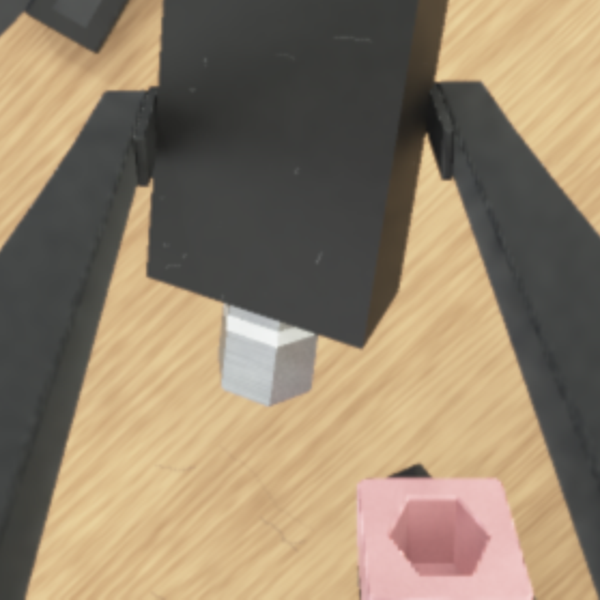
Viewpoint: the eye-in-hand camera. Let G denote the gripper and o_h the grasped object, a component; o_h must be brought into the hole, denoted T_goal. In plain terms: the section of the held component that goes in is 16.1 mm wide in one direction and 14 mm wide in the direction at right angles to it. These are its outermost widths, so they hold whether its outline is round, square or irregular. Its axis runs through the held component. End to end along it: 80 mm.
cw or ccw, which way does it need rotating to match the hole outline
ccw
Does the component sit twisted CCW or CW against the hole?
It sits twisted 23° CW.
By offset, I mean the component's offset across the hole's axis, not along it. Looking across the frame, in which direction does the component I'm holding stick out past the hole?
To the left.
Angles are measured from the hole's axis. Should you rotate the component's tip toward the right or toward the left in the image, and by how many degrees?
Toward the right, 8°
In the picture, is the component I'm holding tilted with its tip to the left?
Yes
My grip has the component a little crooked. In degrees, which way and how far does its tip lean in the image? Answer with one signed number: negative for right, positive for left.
8°
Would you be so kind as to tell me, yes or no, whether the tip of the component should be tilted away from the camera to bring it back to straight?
Yes
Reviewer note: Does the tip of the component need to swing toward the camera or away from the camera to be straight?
The tip needs to swing 8° away from the camera.
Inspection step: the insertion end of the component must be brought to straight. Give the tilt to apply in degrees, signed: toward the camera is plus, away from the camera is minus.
-8°
